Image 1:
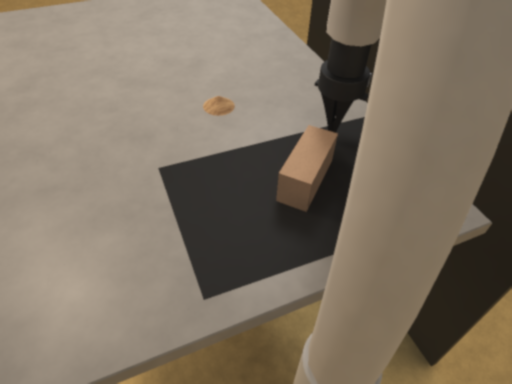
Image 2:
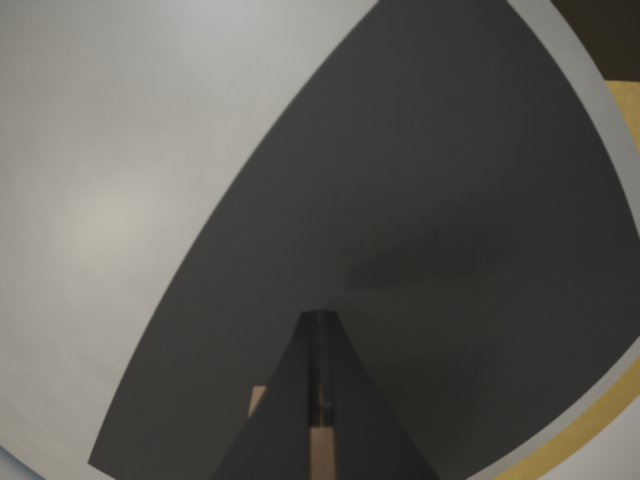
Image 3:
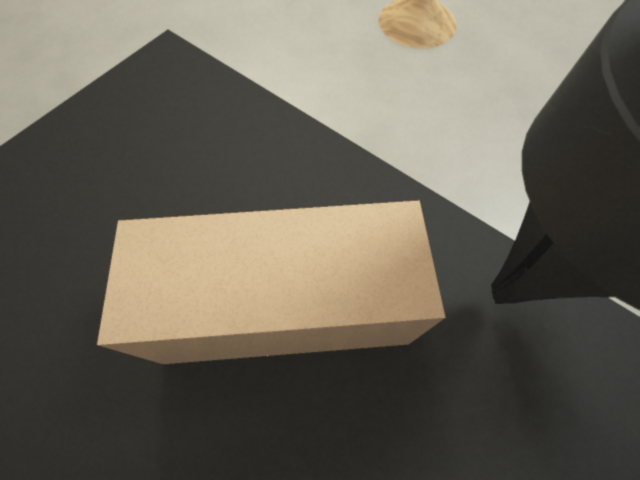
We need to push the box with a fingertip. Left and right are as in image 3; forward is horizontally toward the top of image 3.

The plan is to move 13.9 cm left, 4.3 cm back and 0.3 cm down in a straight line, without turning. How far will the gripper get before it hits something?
About 3.9 cm
